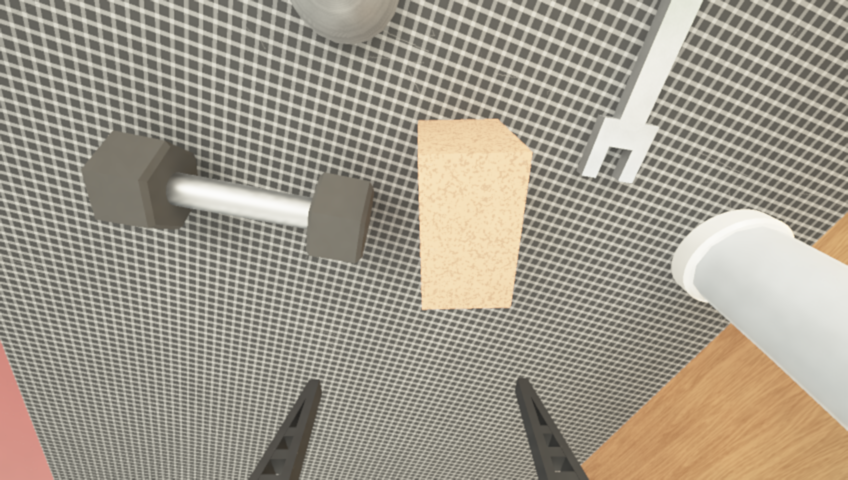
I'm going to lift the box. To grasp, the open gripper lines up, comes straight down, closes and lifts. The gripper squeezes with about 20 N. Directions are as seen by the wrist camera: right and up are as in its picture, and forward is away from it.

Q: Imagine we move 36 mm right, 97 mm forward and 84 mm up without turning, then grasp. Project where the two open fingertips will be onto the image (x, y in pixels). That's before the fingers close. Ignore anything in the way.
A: (415, 203) and (529, 203)

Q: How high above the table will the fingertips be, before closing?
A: 48 mm

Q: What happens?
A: It's held firmly, and lifts cleanly.

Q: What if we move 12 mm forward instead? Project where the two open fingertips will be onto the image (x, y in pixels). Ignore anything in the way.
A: (329, 374) and (508, 373)

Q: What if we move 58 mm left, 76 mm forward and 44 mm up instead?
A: (265, 263) and (391, 263)
